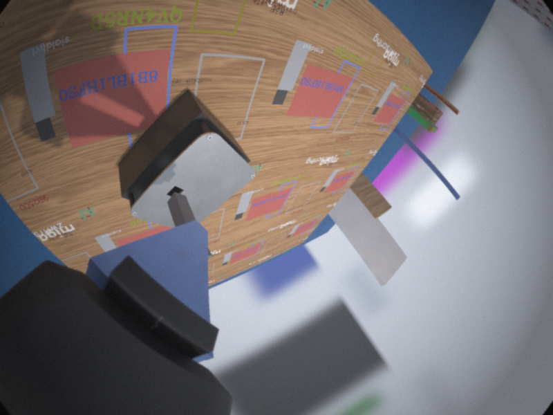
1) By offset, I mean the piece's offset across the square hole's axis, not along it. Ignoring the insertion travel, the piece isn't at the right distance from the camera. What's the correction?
Move it farther from the camera.
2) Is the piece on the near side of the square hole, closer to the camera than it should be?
Yes
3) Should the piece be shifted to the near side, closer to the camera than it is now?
No
